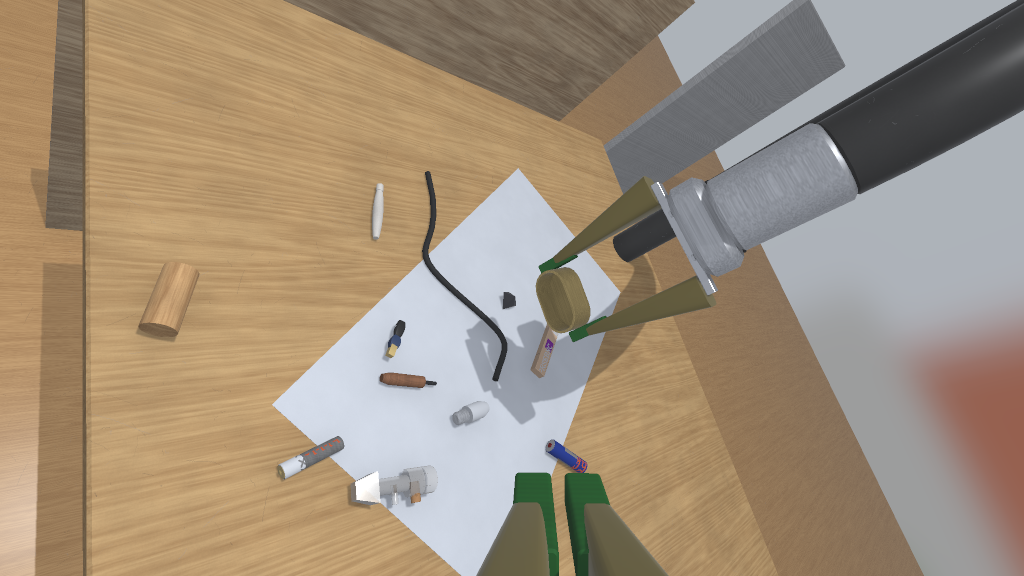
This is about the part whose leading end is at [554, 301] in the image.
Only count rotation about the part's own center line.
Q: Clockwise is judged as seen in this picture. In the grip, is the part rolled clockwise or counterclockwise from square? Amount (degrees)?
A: 4.2° clockwise

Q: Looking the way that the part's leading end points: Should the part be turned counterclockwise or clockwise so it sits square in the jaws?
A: Clockwise

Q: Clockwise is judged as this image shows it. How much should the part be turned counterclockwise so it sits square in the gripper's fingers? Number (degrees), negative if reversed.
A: 4.2
